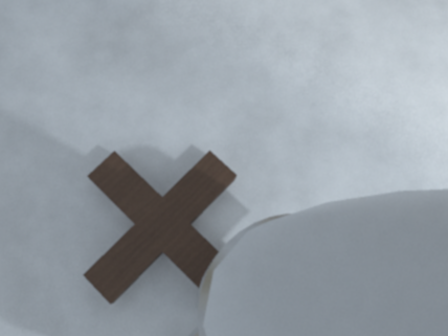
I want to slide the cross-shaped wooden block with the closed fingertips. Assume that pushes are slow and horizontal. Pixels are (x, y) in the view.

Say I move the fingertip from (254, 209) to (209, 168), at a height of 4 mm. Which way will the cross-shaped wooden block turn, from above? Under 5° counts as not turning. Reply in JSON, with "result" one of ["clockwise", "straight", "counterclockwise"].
{"result": "counterclockwise"}
